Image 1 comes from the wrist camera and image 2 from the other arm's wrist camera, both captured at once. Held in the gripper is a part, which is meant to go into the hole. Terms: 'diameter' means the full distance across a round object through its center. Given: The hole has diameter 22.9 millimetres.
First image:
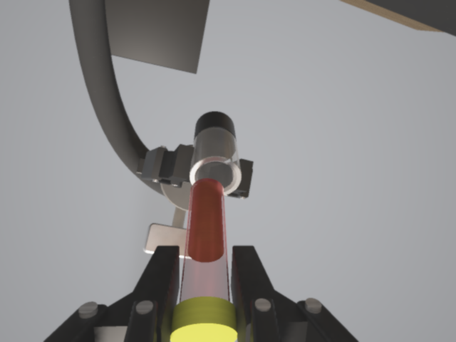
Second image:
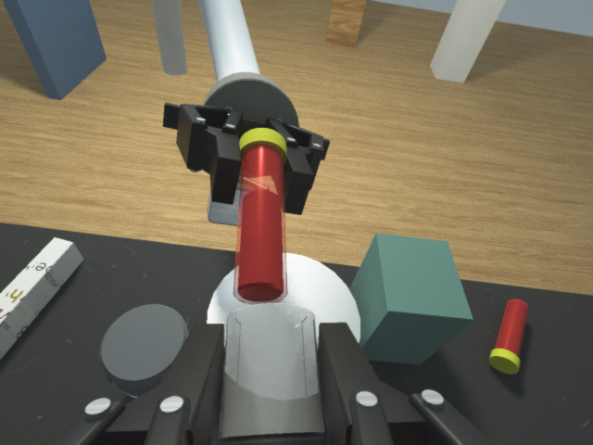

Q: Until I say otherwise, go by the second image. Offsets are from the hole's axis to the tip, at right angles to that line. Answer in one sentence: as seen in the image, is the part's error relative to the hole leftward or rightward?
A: Its error is leftward.
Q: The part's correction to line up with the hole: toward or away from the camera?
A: Away
